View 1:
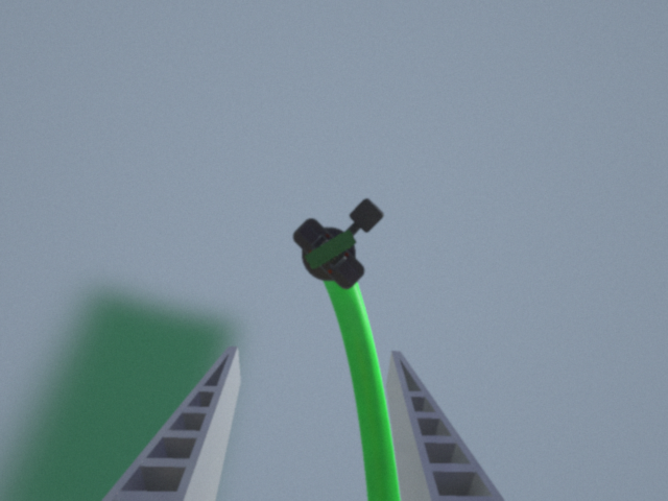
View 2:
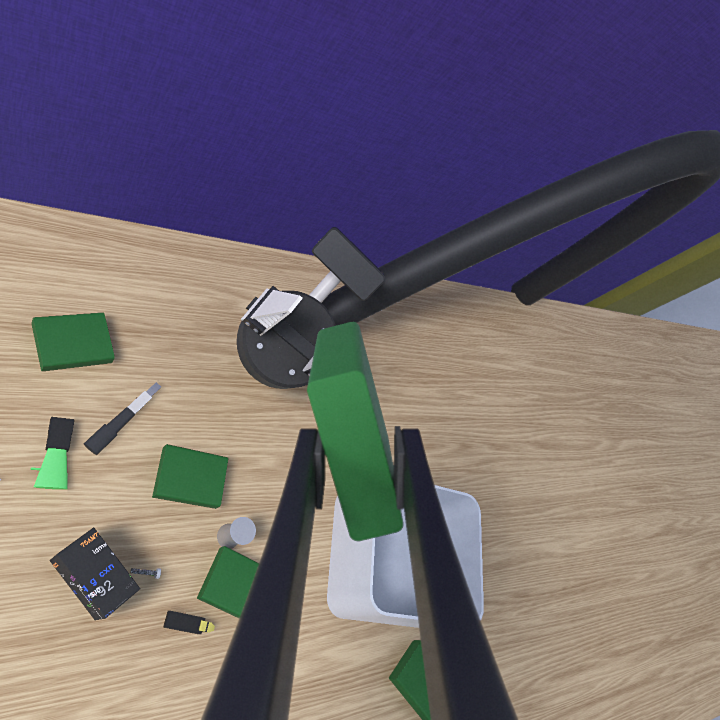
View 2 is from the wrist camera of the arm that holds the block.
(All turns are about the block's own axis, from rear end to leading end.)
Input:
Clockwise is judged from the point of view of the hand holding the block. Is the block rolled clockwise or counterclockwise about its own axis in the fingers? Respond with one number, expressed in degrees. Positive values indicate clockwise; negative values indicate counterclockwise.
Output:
-14
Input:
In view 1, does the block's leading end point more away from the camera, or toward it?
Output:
toward
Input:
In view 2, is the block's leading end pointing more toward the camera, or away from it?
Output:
away
